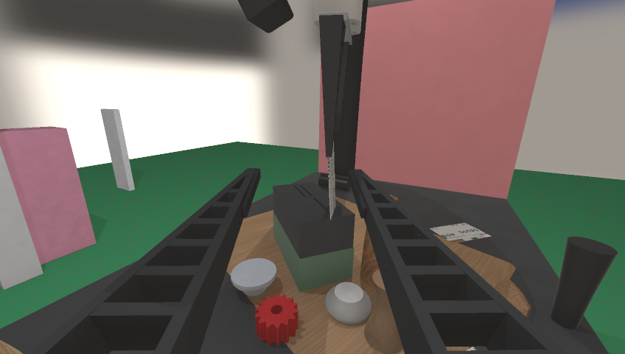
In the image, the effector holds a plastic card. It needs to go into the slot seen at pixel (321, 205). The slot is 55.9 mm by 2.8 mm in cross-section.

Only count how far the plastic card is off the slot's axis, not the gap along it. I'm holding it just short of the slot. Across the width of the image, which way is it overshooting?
To the right.
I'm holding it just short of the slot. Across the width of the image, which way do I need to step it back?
To the left.
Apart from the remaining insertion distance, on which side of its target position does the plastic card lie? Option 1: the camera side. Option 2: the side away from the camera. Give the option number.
1
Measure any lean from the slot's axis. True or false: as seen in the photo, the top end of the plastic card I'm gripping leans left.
True
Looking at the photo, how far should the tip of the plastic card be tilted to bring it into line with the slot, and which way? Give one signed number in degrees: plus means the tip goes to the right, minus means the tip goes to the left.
-4°
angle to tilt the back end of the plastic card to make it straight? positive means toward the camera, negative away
+7°
